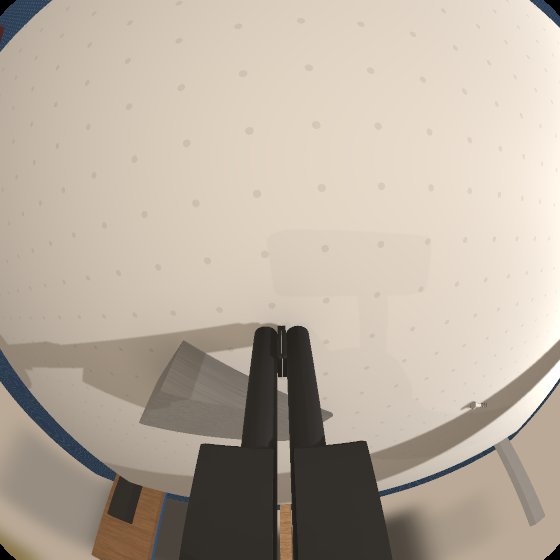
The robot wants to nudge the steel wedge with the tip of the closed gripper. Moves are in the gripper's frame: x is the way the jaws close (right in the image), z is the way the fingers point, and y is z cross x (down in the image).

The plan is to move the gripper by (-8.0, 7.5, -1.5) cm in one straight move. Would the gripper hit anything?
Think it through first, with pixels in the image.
Path of the gripper's tip: (281, 335) to (169, 427)
Height above the table: 0.6 cm to 2.1 cm
After 3.1 cm, a finger hits the steel wedge at (215, 404).
Answer: Yes
